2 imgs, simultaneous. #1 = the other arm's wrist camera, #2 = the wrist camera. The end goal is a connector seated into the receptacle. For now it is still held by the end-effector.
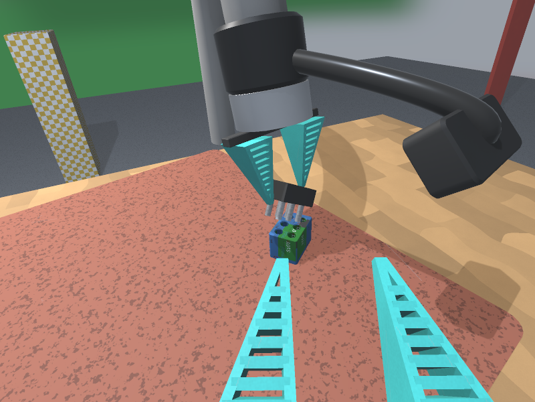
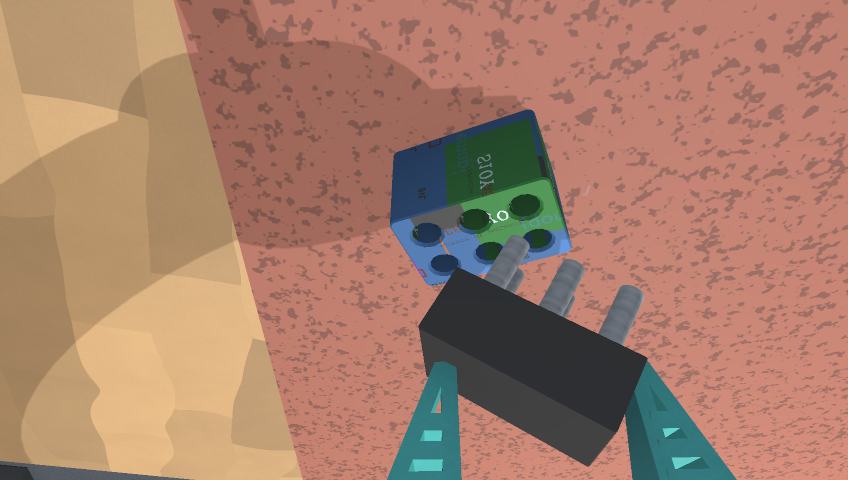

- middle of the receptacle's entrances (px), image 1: [291, 225]
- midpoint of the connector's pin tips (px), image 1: [282, 218]
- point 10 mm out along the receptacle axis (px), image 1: [290, 215]
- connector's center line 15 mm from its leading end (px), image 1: [287, 200]
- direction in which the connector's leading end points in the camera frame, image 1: [-0.24, 0.97, 0.03]
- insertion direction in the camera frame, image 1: [0.04, 0.86, 0.51]
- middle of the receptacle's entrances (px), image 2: [482, 238]
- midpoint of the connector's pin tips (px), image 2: [569, 281]
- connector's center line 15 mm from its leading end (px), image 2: [538, 339]
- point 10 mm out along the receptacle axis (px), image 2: [485, 270]
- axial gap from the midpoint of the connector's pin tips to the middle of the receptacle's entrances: 18.8 mm
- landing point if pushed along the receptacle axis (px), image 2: [554, 218]
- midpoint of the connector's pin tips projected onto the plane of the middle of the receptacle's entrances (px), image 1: [283, 236]

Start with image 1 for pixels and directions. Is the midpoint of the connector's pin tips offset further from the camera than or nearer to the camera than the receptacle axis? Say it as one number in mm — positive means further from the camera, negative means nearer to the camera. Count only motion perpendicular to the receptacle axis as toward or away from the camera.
-16.1

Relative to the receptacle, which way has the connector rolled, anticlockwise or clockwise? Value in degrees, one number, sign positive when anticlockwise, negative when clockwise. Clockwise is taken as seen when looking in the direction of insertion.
-21

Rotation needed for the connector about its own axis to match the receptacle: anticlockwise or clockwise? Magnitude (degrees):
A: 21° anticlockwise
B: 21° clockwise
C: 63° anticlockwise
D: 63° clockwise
A

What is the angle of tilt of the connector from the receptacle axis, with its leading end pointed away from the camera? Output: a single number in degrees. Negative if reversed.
-30

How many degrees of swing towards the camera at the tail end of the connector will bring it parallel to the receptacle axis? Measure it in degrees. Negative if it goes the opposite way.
30

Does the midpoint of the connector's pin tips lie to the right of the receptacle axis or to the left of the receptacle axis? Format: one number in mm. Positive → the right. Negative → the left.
-7.0

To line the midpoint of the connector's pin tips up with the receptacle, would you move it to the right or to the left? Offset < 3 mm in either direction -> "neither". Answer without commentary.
right

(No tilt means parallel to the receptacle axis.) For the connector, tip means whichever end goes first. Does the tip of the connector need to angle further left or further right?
Further right

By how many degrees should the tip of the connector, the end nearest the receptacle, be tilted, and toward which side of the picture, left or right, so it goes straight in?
15° to the right
